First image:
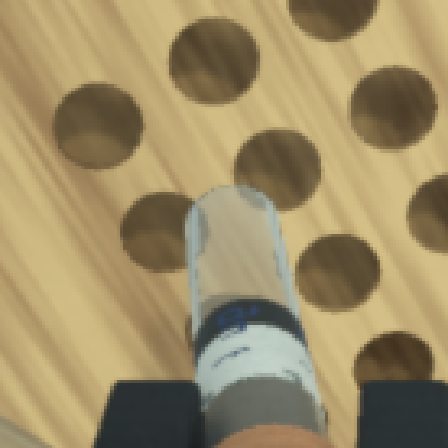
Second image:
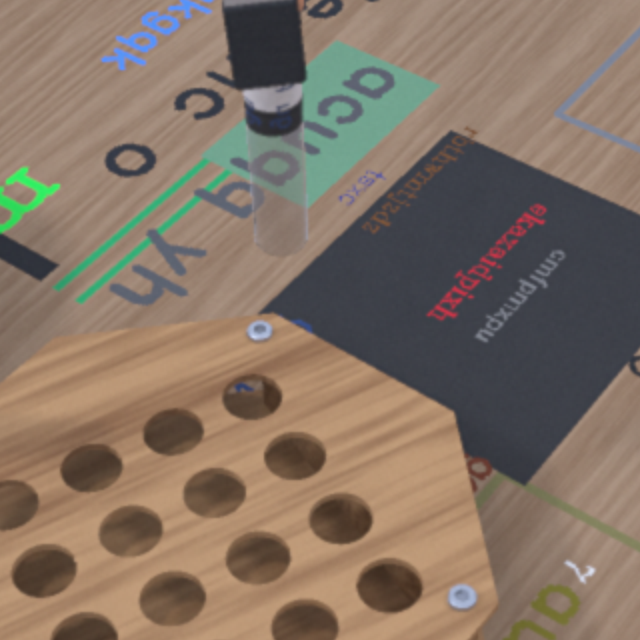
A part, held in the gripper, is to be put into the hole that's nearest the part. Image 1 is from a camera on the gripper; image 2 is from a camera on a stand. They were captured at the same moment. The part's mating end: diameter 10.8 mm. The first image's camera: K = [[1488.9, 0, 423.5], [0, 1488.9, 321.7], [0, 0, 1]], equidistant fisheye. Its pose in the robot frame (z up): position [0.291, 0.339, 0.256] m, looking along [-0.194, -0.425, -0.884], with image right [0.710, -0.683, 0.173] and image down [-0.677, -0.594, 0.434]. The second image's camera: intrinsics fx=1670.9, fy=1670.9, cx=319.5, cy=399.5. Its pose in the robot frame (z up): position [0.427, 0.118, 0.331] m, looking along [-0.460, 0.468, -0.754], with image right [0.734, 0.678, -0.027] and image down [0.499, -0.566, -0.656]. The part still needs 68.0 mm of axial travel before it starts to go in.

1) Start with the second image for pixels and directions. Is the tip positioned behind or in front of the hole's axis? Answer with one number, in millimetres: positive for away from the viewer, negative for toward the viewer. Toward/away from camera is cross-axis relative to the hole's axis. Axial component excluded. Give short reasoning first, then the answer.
The second image: tip at (281, 239), hole at (295, 455)
The first image: tip at (232, 225), hole at (214, 61)
Let g be the gap along the axis, d the offset away from the second image's camera, and s the offset to the right in the second image
s ≈ -0.1 mm
In the second image it looks 43.6 mm out along the axis: 0.63 g + 0.78 d = 43.6
In the first image it looks -0.8 mm across the axis (right is positive): -0.99 d + 0.1 s = -0.8
Solving: g = 68.2 mm, d = 0.8 mm
Answer: +0.8
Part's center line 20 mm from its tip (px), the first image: (242, 299)
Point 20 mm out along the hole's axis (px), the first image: (219, 99)
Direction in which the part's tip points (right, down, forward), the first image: [-0.17, -0.43, 0.88]
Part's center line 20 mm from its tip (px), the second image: (277, 164)
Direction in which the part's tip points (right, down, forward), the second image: [0.03, 0.66, 0.75]
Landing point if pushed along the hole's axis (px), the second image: (294, 452)
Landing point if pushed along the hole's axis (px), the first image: (208, 63)

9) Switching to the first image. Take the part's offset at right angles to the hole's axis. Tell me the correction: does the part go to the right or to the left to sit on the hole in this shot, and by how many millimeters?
To the right, 0.8 millimeters

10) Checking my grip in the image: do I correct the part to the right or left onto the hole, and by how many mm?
Right, 0.8 mm
